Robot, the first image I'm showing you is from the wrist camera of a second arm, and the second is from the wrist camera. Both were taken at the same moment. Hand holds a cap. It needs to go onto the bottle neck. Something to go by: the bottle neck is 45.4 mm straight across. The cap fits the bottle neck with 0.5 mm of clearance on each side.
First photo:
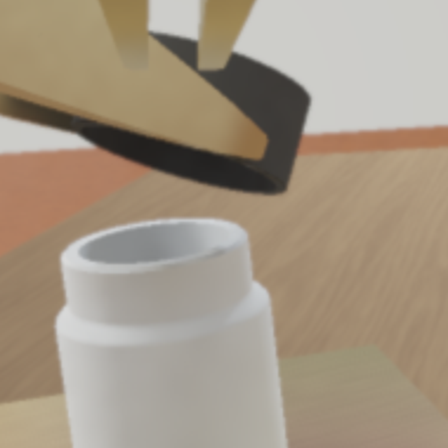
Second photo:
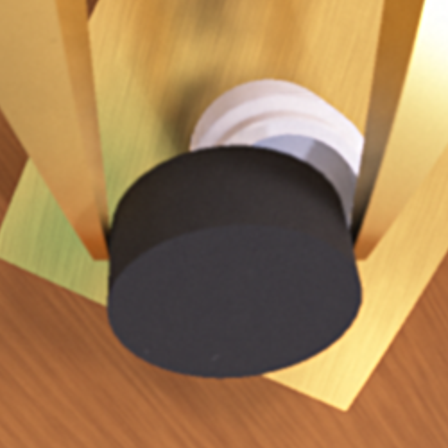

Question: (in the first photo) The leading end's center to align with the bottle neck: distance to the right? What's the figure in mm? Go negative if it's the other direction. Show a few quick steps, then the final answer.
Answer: Leading end at x=177, y=160, bottle neck at x=153, y=241
Gap along the axis ≈ 21.4 mm
Pushed straight on, it lands at x=189, y=251
Its miss has a component of 34.1 px to the right
Scale that way ≈ 4.23 px/mm
Offset = 34.1 / 4.23 = 8.1 mm
Answer: -8.1
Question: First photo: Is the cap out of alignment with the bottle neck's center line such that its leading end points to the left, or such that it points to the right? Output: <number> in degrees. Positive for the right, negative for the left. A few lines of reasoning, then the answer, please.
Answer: Leading end at x=177, y=160
20 mm back along its center line: x=202, y=78
If it were straight, that would be at x=166, y=73
The difference has a component of 35.3 px to the right
At about 4.38 px/mm, that's 35.3 / 4.38 = 8.1 mm
Its tail end leans asin(8.1 / 20) = 24° that way, so its leading end points to the left
Answer: -24
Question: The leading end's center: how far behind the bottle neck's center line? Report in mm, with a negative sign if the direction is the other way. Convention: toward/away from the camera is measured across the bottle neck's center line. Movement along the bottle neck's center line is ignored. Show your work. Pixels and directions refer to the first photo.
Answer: The first photo: leading end at x=177, y=160, bottle neck at x=153, y=241
The second photo: leading end at x=228, y=233, bottle neck at x=289, y=208
Let g be the gap along the axis, d the offset away from the first photo's camera, and s the offset to the right in the first photo
s ≈ 8.1 mm
In the first photo it looks 17.5 mm out along the axis: 0.97 g + 0.24 d = 17.5
In the second photo it looks 0.1 mm out along the axis: 0.28 g + 0.78 d + 0.55 s = 0.1
Solving: g = 21.3 mm, d = -13.2 mm
Answer: -13.2
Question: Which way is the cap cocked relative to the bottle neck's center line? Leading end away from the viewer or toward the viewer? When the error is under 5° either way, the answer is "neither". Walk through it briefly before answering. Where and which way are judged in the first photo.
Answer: If it were straight, the cap would be seen about 80° from end-on
It's seen about 99° from end-on
Its tail end leans 99 - 80 = 19° away from the viewer, so its leading end points toward the viewer
Answer: Toward
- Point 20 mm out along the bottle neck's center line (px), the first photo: x=143, y=161
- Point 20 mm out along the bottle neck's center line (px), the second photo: x=298, y=232
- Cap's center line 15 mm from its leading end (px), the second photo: x=233, y=287
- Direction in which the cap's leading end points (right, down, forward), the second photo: [-0.05, -0.79, 0.61]
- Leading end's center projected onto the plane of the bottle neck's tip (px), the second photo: x=226, y=207
